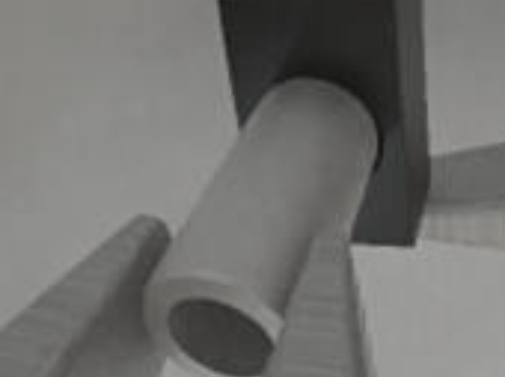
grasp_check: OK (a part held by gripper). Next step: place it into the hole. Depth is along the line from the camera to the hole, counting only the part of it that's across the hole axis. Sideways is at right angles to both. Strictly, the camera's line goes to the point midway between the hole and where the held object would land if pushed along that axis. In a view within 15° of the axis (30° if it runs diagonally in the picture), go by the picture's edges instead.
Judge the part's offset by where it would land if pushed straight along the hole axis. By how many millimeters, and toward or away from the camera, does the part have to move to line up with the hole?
3.3 mm away from the camera.
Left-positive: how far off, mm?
1.6 mm
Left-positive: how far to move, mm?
-1.6 mm
